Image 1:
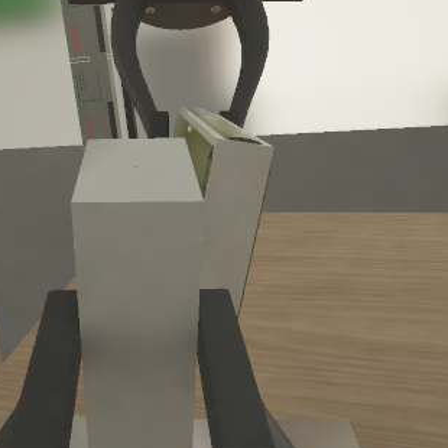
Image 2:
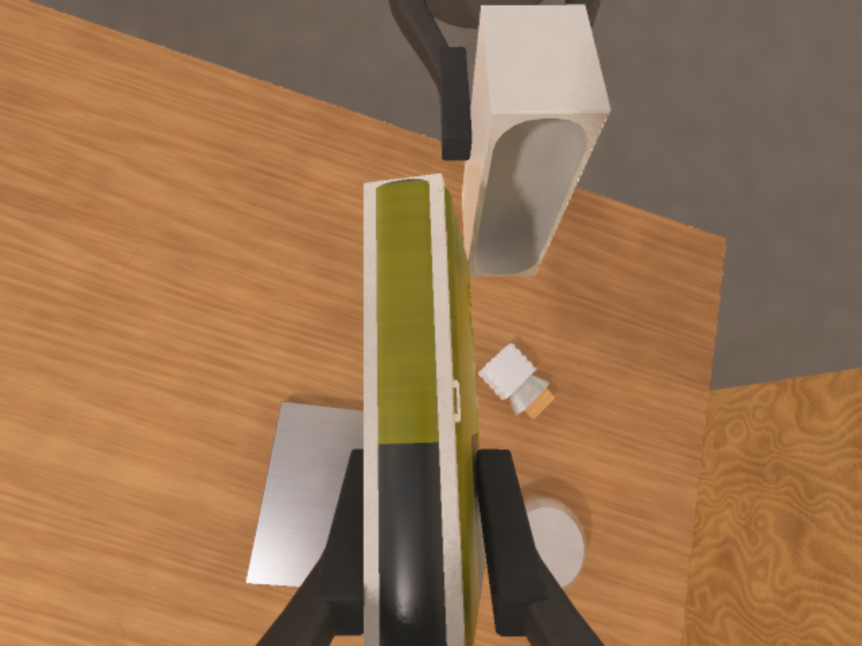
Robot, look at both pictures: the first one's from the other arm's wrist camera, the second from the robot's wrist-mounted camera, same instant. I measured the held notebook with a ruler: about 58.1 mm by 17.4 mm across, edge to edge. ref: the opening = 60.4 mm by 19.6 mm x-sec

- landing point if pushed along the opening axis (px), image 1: (228, 254)
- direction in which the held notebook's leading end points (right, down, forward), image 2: [-0.04, -0.97, 0.22]
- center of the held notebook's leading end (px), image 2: (427, 237)
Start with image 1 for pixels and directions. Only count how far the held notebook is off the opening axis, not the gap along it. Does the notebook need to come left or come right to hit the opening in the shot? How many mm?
Left, 23.1 mm
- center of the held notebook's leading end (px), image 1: (224, 243)
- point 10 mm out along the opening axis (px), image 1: (137, 232)
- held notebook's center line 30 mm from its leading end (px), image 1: (205, 208)
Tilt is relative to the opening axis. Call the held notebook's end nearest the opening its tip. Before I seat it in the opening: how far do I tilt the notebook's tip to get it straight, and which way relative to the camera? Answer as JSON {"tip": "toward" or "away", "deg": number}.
{"tip": "away", "deg": 10}
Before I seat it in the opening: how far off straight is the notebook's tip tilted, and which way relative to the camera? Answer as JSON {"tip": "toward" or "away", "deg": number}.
{"tip": "toward", "deg": 10}
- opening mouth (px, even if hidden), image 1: (137, 252)
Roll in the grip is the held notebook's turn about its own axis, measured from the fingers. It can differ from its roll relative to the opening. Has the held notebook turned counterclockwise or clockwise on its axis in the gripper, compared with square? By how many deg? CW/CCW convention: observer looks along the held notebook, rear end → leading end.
counterclockwise, 10 degrees
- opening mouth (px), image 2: (519, 215)
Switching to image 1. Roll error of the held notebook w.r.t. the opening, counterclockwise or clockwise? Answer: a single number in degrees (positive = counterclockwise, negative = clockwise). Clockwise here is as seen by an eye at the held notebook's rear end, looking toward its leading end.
10
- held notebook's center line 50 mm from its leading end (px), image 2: (435, 441)
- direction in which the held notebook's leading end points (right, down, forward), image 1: [0.01, 0.18, -0.98]
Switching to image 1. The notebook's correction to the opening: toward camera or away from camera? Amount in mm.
Toward camera, 4.9 mm.
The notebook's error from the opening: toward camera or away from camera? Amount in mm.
Away from camera, 4.9 mm.
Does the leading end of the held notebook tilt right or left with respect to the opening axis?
right
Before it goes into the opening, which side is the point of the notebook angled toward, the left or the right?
It's angled toward the right.
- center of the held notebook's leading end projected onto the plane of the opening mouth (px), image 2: (427, 219)
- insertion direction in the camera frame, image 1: [-0.01, 0.35, -0.93]
